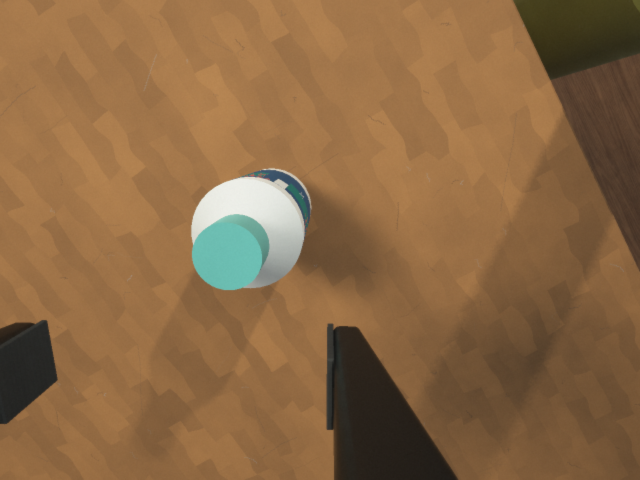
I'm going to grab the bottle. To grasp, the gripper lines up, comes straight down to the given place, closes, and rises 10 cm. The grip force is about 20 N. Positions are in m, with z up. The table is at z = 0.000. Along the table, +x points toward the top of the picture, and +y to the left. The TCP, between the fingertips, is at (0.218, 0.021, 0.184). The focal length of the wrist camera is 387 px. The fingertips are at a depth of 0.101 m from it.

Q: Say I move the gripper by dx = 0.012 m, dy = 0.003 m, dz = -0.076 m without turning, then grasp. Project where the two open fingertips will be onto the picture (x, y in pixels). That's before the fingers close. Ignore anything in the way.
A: (159, 239) and (320, 240)

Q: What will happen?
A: It's held firmly, and lifts cleanly.
